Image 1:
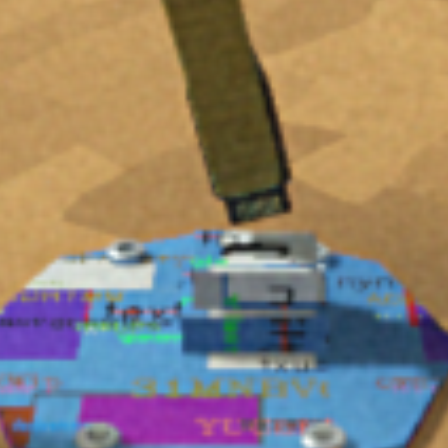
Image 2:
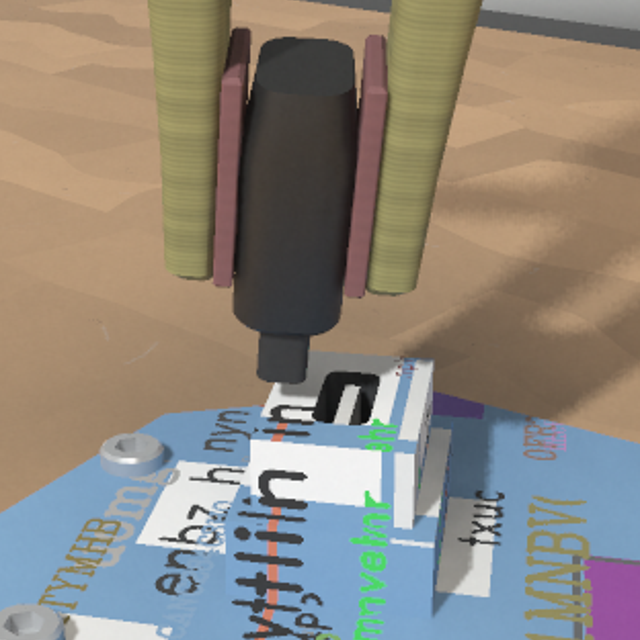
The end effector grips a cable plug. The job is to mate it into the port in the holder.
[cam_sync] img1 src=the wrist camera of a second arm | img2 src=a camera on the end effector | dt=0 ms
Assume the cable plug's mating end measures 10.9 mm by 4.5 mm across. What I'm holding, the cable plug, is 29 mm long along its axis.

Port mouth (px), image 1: (255, 251)
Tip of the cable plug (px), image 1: (260, 213)
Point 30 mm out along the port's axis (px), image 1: (256, 83)
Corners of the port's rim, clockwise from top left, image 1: (221, 243), (290, 244), (290, 259), (220, 258)
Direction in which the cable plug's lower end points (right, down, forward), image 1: [0.15, 0.76, 0.64]
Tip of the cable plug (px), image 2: (283, 349)
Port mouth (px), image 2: (347, 397)
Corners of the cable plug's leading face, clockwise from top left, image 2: (262, 314), (309, 318), (305, 387), (255, 382)
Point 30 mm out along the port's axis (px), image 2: (350, 81)
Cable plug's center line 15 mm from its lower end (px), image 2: (294, 213)
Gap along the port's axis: 4 mm
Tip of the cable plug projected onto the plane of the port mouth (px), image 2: (283, 388)
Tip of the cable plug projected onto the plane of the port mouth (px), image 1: (259, 234)
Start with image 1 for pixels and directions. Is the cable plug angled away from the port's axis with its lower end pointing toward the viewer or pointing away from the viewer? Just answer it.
Away
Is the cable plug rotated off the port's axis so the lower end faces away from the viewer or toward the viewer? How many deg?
6° away
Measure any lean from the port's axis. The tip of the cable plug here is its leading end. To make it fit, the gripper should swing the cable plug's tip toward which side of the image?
Left
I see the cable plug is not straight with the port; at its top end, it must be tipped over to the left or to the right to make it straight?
It must be tipped to the right.
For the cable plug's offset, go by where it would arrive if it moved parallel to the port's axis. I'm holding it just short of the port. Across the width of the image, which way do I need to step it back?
To the left.
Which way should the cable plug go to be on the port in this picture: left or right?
left
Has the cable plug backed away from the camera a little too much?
Yes
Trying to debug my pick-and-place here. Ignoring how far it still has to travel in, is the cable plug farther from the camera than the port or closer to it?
Farther
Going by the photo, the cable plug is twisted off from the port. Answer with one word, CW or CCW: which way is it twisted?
CCW
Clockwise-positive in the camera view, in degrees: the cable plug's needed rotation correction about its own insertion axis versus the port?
8°
